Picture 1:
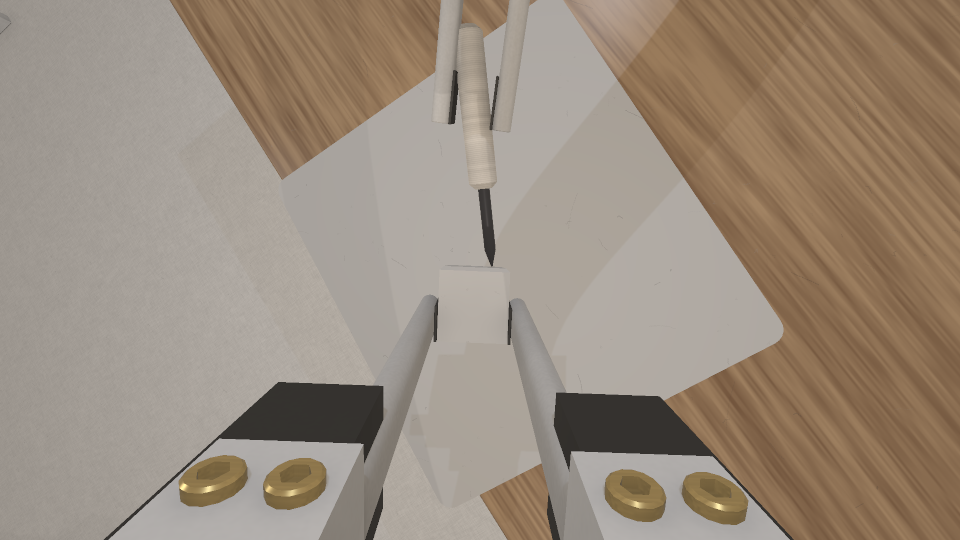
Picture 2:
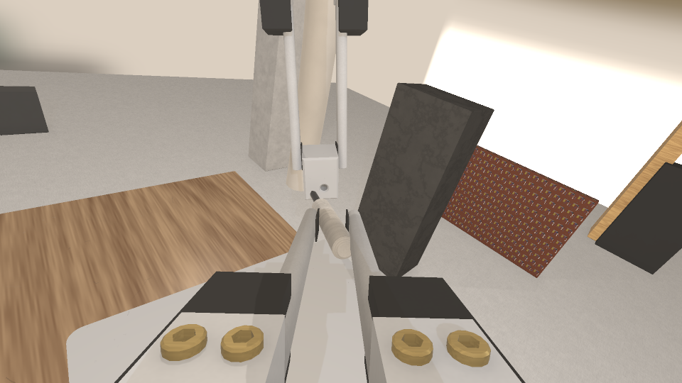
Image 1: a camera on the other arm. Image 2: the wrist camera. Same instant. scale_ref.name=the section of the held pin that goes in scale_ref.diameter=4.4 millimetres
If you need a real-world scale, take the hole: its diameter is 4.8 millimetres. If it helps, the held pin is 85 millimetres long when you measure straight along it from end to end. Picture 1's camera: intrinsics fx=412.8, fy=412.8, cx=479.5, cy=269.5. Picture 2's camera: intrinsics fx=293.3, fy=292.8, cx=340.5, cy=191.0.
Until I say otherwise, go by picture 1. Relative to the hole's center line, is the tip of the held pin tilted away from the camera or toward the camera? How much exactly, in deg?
away, 12°
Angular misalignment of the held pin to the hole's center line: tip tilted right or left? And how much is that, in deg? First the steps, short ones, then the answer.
Tip at [491, 266]
50 mm back along its center line: [477, 132]
If it were straight, that would be at [497, 137]
The difference has a component of 19.6 px left
At about 2.66 px/mm, that's 19.6 / 2.66 = 7.4 mm
Its rear end leans asin(7.4 / 50) = 9° that way, so its tip points right
=> right, 9°
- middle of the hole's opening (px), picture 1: [470, 266]
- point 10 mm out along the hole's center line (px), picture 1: [471, 240]
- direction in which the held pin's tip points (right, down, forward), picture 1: [0.11, 0.97, 0.23]
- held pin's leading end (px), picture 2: [311, 191]
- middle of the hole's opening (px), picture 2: [324, 188]
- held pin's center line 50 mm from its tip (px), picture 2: [327, 218]
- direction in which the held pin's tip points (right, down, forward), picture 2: [-0.26, -0.29, 0.92]
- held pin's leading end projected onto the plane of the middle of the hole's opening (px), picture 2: [311, 191]
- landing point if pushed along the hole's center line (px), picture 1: [491, 266]
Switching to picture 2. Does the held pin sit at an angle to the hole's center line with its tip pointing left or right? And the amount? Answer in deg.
left, 9°
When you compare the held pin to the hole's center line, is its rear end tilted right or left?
right
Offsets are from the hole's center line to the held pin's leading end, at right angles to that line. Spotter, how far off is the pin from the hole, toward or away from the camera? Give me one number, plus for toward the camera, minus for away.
-1.3 mm
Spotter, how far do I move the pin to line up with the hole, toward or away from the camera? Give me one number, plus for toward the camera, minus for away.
+1.3 mm
